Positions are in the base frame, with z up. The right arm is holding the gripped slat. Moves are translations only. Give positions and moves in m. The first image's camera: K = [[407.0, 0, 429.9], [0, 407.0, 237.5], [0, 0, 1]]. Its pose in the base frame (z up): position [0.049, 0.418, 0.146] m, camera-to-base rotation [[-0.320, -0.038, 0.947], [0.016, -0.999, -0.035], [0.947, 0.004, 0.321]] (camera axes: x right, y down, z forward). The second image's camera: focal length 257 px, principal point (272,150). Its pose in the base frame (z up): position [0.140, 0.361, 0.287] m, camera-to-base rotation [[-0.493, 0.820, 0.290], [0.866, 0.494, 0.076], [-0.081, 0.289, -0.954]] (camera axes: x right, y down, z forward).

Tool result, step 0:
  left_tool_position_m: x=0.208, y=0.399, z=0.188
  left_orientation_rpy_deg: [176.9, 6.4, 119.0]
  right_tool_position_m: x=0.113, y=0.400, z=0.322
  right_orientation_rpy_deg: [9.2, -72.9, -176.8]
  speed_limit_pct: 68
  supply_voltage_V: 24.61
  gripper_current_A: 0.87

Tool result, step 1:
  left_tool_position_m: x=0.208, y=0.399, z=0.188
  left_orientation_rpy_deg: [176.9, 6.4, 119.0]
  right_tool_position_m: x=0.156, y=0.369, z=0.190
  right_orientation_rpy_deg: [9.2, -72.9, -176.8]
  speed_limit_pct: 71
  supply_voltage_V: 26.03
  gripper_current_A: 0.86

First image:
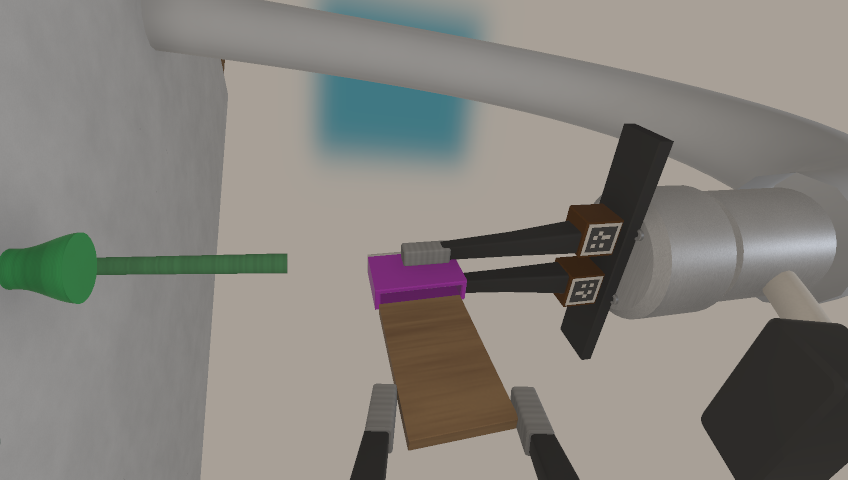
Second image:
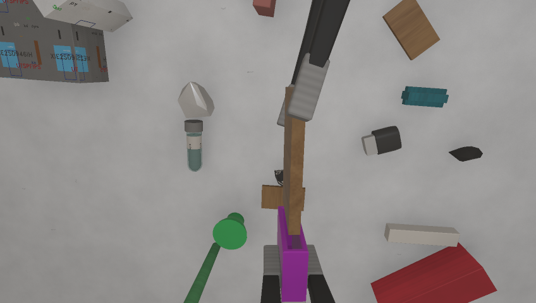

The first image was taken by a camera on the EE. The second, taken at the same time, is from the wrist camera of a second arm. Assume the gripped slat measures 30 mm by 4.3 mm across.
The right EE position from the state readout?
x=0.156, y=0.369, z=0.190
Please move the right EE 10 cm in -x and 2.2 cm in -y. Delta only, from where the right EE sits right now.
x=-0.100, y=-0.022, z=0.000
